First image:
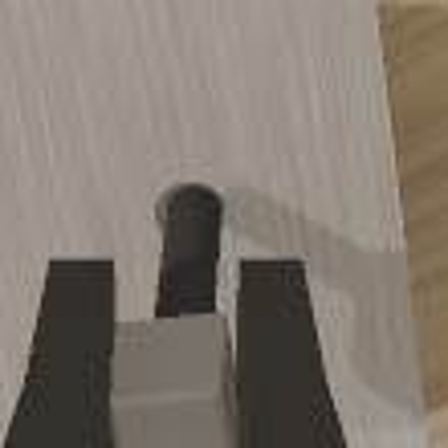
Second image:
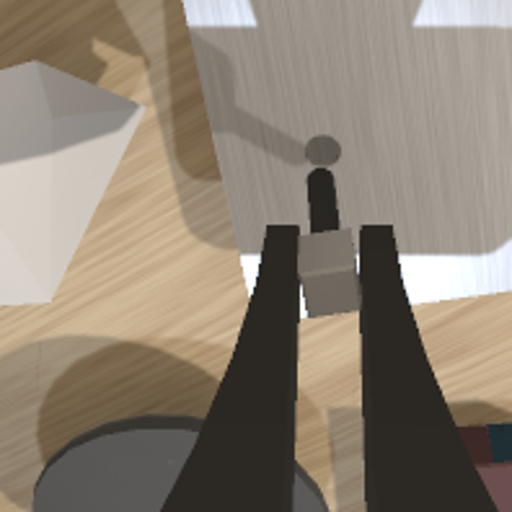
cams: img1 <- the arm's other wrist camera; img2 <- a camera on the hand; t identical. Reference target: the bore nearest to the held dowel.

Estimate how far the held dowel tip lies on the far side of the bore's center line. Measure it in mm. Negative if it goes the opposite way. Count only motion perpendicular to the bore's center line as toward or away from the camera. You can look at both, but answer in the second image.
+3

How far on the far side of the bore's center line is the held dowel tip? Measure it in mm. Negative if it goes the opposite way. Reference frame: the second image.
+3

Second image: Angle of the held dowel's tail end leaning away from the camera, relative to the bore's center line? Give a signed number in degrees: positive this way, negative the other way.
0

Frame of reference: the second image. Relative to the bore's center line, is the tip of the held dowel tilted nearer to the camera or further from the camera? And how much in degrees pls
0°

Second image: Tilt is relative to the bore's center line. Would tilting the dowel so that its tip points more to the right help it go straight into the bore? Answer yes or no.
yes

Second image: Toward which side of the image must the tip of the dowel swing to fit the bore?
Right
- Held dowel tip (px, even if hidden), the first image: (195, 206)
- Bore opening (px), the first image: (191, 214)
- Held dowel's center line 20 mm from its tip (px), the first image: (181, 347)
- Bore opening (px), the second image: (322, 151)
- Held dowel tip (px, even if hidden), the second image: (320, 178)
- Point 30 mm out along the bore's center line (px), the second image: (320, 254)
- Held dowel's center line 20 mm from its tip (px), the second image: (327, 247)
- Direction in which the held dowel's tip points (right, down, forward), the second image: [-0.07, -0.45, 0.89]
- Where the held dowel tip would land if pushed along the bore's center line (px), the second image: (320, 167)
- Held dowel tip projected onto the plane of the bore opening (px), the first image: (195, 183)
